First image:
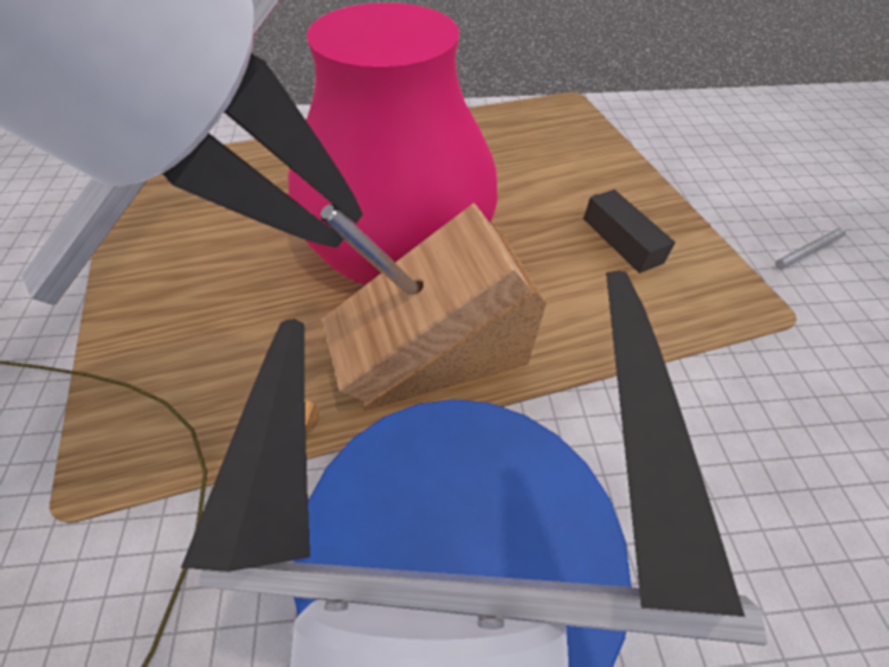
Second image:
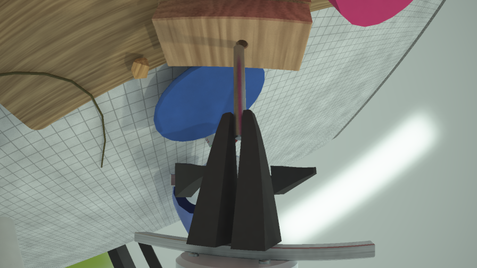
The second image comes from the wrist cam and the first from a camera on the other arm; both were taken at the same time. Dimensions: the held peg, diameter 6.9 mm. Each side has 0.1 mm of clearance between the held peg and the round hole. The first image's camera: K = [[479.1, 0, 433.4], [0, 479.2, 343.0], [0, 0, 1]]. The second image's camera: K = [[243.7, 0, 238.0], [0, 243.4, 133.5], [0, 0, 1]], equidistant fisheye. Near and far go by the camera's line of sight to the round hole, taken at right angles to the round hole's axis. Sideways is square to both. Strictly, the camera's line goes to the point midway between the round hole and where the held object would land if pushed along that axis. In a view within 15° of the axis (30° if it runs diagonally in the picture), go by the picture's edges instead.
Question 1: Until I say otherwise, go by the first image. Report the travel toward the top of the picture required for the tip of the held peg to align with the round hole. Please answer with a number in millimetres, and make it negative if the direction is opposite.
2.2
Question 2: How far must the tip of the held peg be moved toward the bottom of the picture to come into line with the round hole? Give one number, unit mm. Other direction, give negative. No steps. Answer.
-2.2
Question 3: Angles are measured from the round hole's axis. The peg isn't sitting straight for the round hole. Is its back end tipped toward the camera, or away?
Toward
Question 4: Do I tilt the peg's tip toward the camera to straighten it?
Yes.
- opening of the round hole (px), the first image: x=416, y=286
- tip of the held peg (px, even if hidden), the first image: x=411, y=288
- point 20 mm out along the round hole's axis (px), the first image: x=390, y=265
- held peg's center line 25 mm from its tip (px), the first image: x=382, y=262
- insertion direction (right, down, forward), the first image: [0.52, 0.35, 0.78]
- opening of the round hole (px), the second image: x=241, y=44
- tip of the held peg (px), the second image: x=238, y=47
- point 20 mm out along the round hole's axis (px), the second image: x=239, y=67
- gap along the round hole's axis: 1.8 mm
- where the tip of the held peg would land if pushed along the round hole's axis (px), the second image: x=238, y=45
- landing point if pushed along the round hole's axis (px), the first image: x=413, y=290
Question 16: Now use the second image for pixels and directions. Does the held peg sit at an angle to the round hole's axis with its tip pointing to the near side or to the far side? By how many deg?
3.8 deg to the near side
